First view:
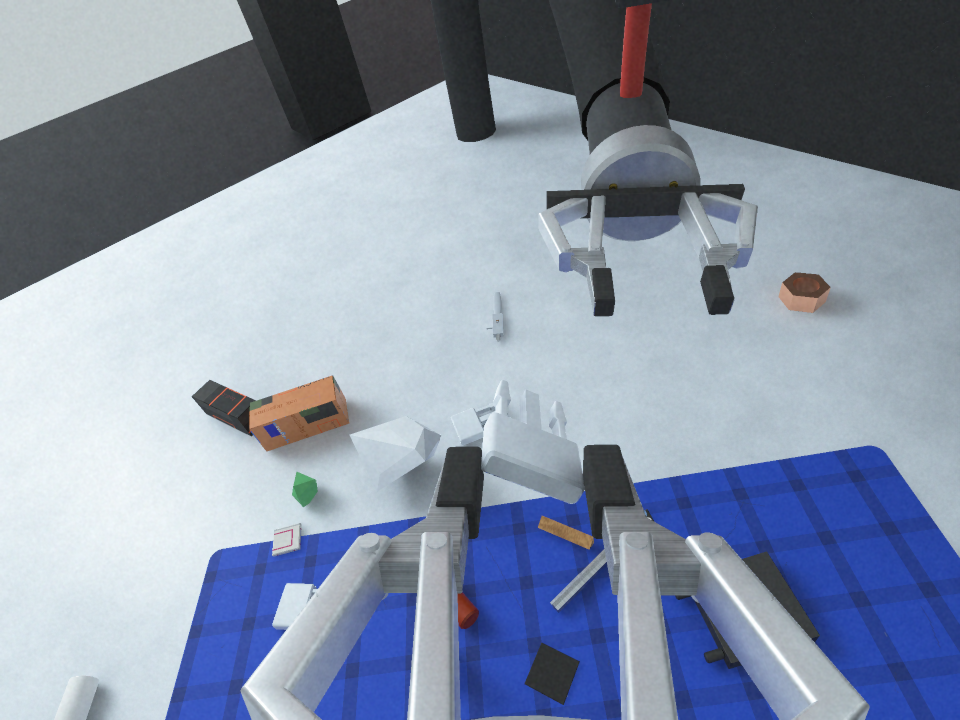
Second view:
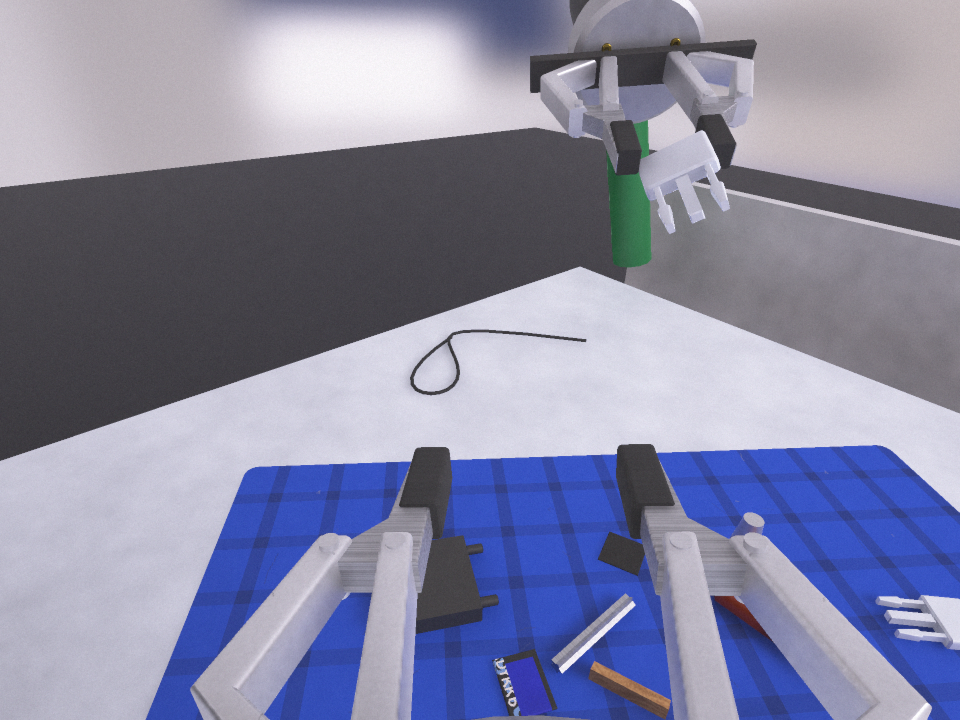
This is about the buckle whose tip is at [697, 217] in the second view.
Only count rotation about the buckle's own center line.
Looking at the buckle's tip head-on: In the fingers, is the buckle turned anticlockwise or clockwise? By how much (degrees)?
26 degrees anticlockwise
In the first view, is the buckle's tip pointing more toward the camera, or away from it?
away
